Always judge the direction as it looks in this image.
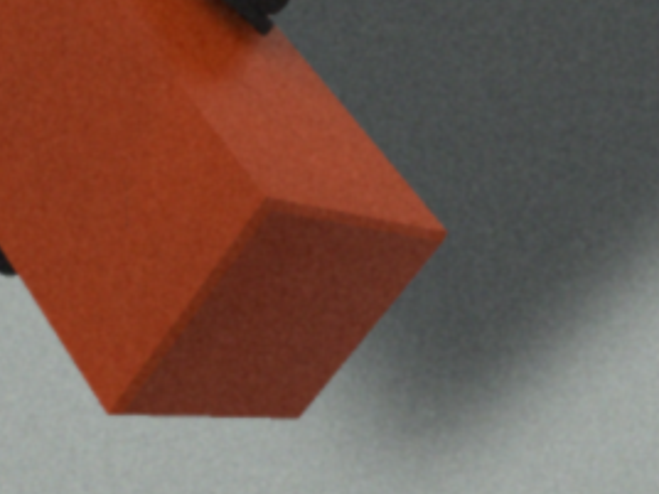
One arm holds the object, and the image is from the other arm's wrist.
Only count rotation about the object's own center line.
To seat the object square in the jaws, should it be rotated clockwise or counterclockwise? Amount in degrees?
clockwise, 17 deg
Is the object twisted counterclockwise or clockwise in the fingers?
counterclockwise
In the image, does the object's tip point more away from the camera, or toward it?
toward
